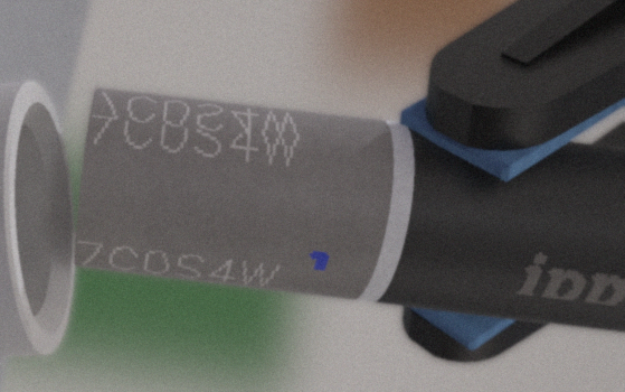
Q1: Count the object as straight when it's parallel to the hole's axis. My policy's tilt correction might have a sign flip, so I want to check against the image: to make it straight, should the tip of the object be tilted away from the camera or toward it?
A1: The tip should be tilted away from the camera.
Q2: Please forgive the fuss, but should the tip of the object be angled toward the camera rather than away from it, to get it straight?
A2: No
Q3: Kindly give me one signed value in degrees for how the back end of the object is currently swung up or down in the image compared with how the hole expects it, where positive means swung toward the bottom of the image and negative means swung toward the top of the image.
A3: +10°
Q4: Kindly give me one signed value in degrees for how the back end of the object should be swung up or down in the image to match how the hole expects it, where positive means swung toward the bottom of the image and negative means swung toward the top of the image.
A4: -10°
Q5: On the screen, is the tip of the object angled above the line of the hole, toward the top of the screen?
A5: Yes
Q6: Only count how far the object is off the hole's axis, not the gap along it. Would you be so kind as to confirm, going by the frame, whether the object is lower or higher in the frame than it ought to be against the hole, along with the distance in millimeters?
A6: Higher, 4 mm
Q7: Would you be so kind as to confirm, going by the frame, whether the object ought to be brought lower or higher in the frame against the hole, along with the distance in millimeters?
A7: Lower, 4 mm
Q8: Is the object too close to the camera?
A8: No.
